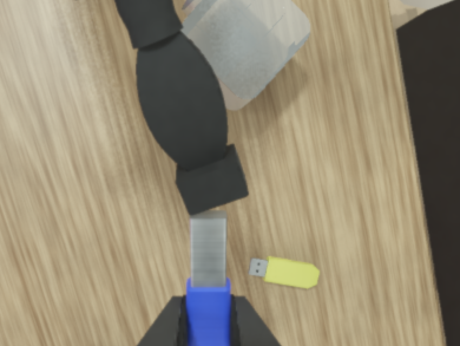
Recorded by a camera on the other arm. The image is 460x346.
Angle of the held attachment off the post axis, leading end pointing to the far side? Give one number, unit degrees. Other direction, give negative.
10
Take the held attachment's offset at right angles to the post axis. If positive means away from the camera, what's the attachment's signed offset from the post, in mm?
+3.3 mm
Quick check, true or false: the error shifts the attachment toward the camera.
False
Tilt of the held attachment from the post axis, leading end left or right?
Right
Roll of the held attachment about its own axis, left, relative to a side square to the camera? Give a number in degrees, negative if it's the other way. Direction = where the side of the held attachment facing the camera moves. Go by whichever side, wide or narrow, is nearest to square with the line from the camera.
6
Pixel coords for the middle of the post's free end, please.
(208, 214)
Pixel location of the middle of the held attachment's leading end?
(217, 195)
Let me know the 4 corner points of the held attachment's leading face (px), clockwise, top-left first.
(189, 194), (245, 175), (249, 196), (189, 217)
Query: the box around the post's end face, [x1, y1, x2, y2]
[189, 210, 227, 218]
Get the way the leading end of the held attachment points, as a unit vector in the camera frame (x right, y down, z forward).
[0.35, 0.77, 0.54]
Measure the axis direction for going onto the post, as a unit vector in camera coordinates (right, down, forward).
[0.01, 0.90, 0.44]
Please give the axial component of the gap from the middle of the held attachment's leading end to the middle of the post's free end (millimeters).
3.3 mm
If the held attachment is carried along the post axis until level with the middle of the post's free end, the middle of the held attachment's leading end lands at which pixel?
(217, 209)
